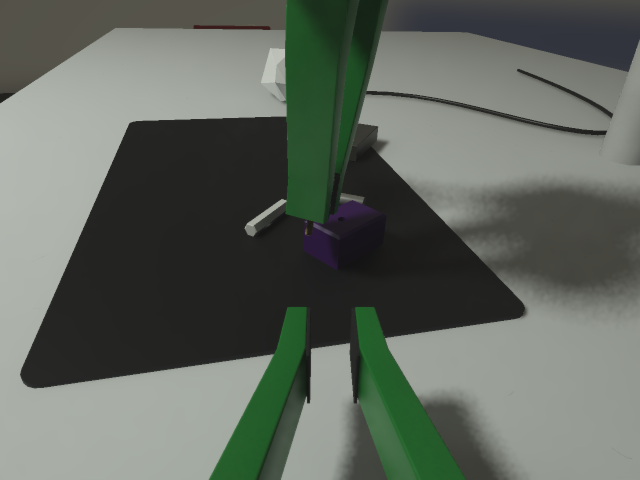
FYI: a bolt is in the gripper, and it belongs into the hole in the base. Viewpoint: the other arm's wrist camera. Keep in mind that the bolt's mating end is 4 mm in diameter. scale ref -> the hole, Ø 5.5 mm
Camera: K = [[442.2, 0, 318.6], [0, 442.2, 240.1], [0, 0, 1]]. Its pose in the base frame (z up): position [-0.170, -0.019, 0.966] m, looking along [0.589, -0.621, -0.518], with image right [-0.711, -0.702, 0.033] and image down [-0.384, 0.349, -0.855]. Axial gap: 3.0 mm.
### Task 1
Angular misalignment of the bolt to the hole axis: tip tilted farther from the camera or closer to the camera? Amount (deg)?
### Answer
Unclear from this view: somewhere between 37 degrees closer and 3 degrees farther. I'd look again from closer, or from another side.

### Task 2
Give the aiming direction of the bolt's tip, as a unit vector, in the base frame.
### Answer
[-0.02, 0.17, -0.99]

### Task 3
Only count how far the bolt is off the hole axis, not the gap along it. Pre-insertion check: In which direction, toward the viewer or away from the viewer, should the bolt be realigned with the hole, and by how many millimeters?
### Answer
Away from the viewer, 25 mm

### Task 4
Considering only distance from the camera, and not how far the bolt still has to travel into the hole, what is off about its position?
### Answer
It is too close to the camera

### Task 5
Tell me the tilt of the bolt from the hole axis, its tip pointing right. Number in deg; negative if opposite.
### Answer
-6

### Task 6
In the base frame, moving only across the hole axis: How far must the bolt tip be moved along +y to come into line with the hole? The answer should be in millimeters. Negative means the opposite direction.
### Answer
-31

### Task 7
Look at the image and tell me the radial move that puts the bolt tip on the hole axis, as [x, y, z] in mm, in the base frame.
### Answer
[2.9, -31.4, 0.0]

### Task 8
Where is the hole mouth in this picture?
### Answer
(342, 219)

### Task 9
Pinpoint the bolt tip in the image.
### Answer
(308, 234)

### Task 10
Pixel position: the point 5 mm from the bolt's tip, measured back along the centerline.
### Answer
(309, 226)

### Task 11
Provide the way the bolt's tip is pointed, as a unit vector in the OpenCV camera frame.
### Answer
[-0.14, 0.91, 0.40]

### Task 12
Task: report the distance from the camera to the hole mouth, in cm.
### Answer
26.9 cm

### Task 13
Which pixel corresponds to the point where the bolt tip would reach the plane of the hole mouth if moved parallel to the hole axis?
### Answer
(308, 238)
